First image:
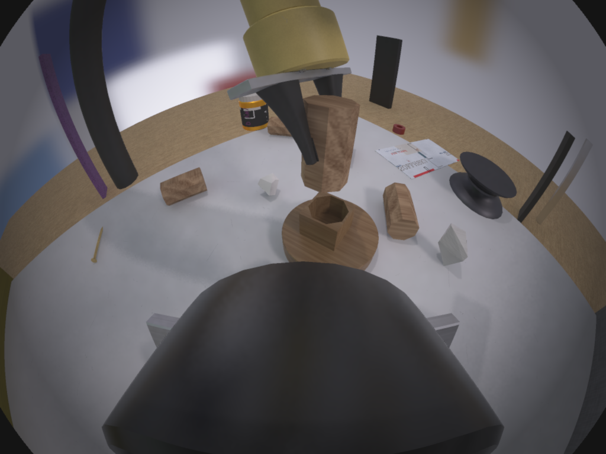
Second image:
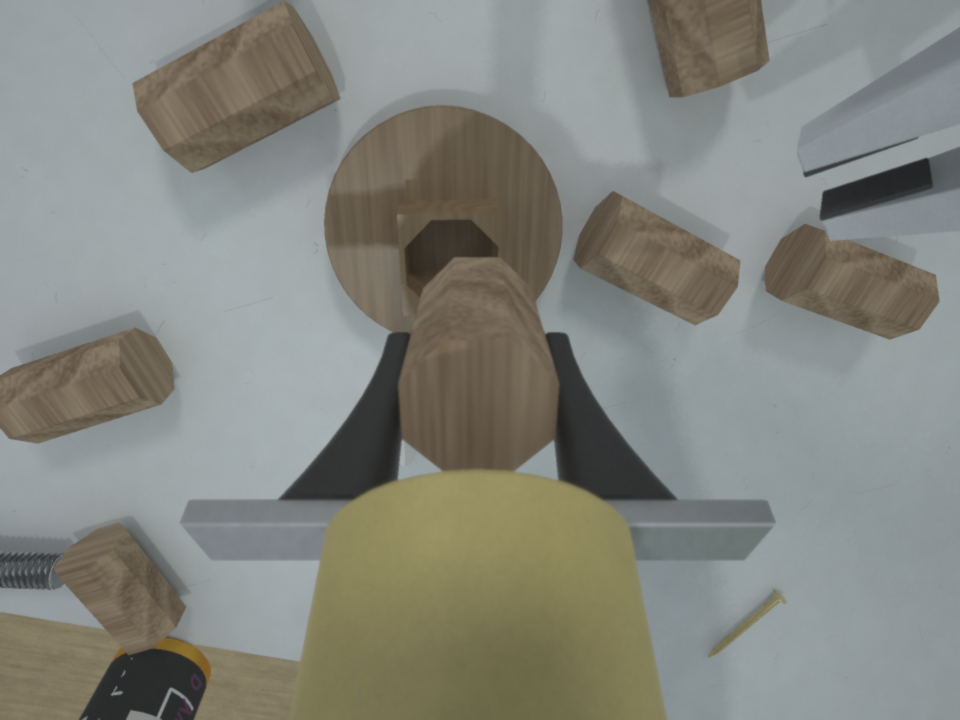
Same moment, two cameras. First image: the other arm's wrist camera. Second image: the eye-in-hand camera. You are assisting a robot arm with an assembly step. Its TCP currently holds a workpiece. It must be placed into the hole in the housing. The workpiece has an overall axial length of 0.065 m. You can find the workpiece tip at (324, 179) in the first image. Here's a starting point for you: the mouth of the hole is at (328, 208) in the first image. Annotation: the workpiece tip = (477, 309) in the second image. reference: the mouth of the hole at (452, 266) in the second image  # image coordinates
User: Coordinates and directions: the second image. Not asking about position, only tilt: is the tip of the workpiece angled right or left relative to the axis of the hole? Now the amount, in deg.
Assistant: 4° right
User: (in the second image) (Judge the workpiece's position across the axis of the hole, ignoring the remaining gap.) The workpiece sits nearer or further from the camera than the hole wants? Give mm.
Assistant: Further, 4.5 mm.
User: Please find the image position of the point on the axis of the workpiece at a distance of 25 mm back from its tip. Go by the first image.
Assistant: (326, 152)
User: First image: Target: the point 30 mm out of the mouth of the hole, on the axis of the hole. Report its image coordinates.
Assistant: (331, 184)
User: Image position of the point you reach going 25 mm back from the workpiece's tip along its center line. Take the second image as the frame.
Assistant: (477, 339)
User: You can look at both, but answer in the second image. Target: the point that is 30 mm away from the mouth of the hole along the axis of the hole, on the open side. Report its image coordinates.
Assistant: (454, 290)
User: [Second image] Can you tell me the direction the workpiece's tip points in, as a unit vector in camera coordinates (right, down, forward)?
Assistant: [-0.01, -0.43, 0.90]
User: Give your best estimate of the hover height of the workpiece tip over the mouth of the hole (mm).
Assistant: 39.1
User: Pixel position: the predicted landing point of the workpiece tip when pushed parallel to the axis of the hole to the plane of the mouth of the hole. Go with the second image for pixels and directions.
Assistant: (470, 274)
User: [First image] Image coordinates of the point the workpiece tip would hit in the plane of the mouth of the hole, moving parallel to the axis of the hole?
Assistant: (321, 212)
